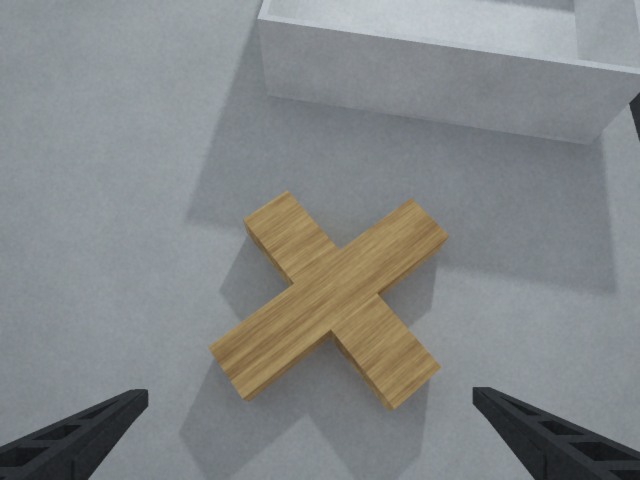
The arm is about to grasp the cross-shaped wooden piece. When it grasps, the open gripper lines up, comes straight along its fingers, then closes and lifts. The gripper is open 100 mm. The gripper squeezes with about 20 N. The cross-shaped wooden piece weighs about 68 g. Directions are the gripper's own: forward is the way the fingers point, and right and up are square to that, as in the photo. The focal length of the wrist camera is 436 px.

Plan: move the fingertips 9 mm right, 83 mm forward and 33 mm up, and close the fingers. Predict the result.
It's held firmly, and lifts cleanly.
